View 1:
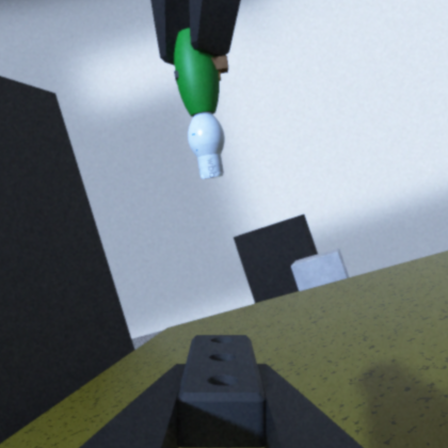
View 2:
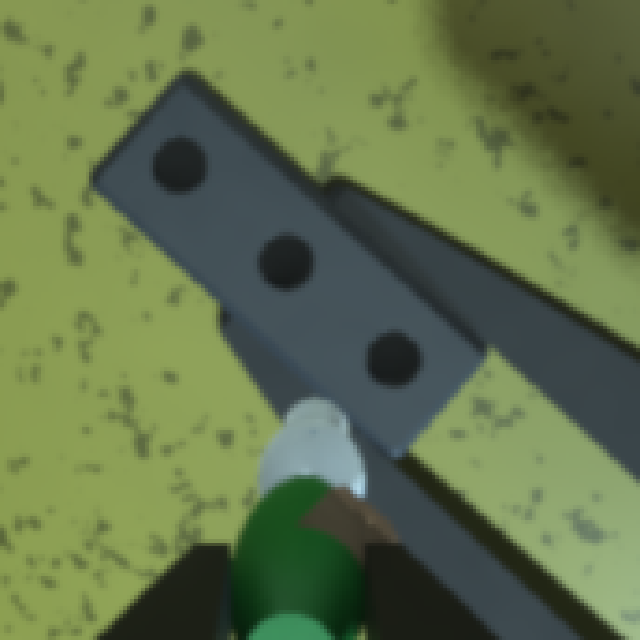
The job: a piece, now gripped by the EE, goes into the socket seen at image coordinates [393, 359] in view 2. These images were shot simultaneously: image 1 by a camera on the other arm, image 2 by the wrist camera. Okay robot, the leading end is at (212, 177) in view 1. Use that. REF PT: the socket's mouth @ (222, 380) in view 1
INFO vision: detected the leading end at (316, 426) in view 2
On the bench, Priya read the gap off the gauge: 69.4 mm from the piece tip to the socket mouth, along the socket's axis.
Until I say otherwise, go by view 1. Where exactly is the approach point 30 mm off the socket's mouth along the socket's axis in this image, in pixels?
(222, 289)
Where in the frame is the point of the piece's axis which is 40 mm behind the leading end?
(196, 72)
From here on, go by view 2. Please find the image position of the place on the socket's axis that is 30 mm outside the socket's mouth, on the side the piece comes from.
(404, 406)
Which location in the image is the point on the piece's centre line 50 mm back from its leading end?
(294, 630)
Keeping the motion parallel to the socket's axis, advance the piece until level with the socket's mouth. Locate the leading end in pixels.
(311, 313)
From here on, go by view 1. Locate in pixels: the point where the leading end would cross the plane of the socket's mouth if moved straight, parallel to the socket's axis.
(212, 364)
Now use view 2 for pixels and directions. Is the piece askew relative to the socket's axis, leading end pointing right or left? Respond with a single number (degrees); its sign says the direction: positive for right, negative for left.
+3
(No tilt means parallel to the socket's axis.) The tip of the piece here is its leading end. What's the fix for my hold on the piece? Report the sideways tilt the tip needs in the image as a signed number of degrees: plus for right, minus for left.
-3°
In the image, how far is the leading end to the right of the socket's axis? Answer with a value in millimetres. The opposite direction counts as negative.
-15
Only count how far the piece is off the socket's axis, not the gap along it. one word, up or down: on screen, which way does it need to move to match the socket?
down
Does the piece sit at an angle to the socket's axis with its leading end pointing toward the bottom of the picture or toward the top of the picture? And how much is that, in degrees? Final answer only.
up, 8°
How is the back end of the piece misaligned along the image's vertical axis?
Tilted down
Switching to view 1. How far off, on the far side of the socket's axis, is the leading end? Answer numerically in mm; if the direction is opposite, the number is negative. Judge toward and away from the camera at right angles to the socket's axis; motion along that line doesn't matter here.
+17
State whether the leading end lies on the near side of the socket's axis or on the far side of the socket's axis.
far side
